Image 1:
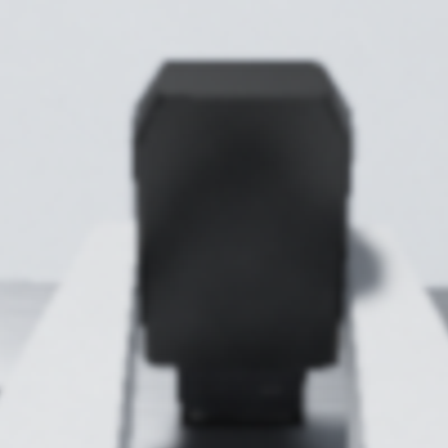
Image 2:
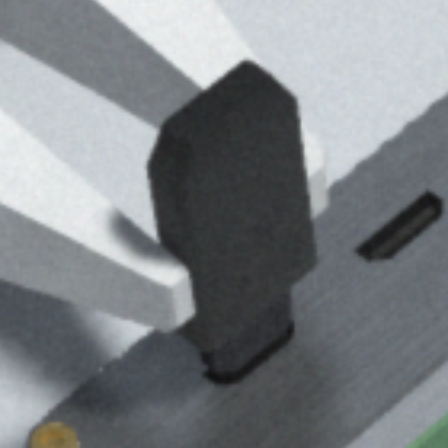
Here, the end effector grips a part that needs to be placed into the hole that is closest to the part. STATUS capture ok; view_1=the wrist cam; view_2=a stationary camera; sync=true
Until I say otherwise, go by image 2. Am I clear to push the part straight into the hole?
Yes. It's lined up and straight, so push it straight in.

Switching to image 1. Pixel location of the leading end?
(241, 397)

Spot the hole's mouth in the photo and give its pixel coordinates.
(242, 411)

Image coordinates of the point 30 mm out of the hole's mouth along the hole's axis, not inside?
(243, 225)

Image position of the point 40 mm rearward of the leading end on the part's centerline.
(242, 132)

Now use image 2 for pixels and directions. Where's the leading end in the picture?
(252, 340)

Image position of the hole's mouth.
(253, 351)

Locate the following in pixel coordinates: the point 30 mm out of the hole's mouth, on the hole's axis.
(231, 202)

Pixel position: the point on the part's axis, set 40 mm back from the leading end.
(222, 137)

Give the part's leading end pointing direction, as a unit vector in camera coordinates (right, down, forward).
[0.03, 0.65, 0.76]

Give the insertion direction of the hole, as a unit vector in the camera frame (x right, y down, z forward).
[0.03, 0.65, 0.76]

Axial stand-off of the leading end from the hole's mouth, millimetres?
2.3 mm

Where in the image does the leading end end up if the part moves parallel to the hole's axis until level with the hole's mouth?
(254, 351)

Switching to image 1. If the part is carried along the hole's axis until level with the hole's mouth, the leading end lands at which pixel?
(241, 410)
